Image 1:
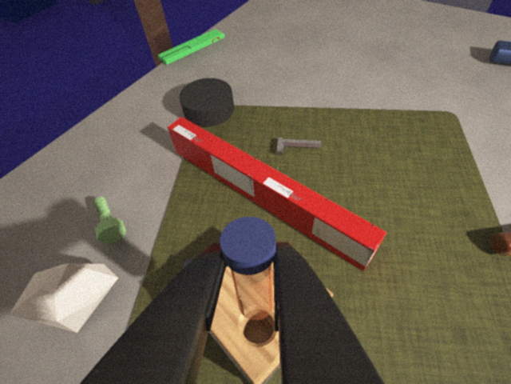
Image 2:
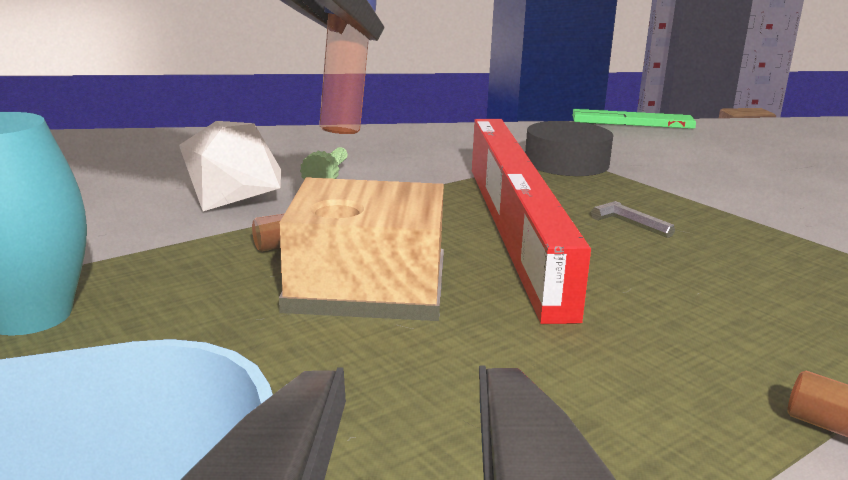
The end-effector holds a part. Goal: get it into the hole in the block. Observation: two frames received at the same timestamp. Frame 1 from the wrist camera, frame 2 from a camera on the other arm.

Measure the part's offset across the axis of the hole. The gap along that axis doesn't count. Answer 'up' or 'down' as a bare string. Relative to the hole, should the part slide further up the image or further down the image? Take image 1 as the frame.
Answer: down
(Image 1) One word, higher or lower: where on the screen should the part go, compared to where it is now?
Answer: lower
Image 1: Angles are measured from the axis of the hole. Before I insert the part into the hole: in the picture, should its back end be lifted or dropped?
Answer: Dropped
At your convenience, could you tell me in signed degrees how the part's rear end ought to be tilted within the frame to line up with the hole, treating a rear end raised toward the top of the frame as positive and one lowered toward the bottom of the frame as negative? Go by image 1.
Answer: -7.1°
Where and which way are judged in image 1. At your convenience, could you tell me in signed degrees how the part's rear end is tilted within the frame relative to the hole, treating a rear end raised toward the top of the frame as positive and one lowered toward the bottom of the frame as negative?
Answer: +7.1°
